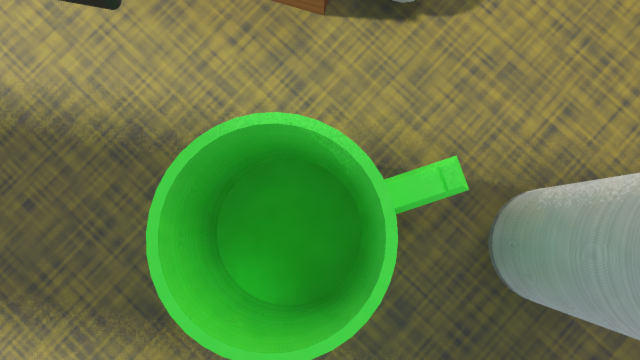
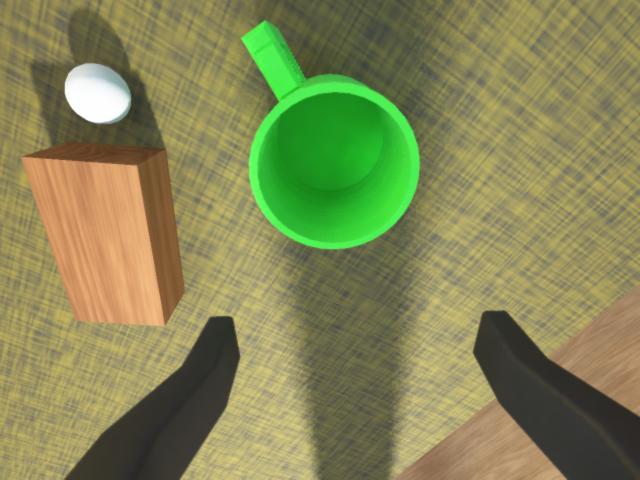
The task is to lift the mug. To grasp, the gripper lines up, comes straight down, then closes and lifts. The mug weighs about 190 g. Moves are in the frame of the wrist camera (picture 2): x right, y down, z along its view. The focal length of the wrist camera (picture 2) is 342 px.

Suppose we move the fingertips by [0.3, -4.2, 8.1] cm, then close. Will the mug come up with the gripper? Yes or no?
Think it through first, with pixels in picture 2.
Open fingertips: [276, 222] and [415, 218]
Their height above the table: 4.9 cm
Way in: clear.
The fingers overlap it by 3.0 cm from their tips.
They only catch its edge, so the first finger pushes it aside.
Answer: No

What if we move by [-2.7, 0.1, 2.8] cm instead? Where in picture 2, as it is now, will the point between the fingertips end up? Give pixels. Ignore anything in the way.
[282, 319]

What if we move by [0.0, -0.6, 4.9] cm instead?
[345, 293]

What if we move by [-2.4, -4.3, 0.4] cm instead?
[286, 205]

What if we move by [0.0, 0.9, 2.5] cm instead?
[349, 340]
